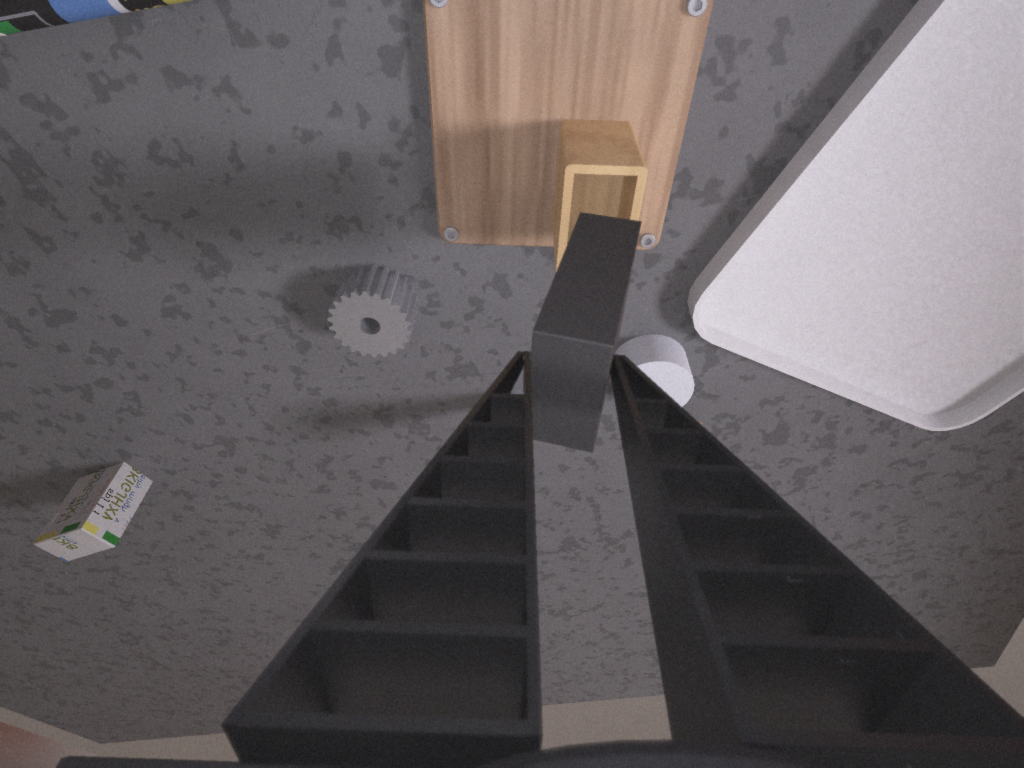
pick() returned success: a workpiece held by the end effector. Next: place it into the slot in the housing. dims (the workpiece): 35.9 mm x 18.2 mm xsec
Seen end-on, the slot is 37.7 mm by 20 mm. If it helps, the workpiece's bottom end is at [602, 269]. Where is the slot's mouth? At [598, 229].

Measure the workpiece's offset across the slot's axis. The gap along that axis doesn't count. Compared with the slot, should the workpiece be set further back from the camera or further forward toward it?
Further forward

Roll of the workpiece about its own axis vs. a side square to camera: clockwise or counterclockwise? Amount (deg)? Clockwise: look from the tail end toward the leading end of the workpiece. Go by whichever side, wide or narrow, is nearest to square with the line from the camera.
7 deg counterclockwise

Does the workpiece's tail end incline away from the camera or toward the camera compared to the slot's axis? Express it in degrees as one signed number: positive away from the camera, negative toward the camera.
-5

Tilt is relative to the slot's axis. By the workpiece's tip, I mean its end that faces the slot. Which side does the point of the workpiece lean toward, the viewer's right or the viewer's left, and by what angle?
The viewer's right, 13°

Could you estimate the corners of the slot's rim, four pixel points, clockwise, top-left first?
[574, 173], [638, 175], [619, 277], [563, 275]

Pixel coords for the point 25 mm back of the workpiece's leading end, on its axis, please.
[589, 313]

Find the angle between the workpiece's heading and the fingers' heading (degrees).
16

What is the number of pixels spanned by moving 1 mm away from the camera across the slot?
2.7

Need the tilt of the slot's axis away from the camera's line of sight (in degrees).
29

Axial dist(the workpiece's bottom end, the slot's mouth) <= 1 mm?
No

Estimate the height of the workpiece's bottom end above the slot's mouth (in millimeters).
19.4

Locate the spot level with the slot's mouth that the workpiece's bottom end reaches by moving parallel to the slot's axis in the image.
[597, 237]
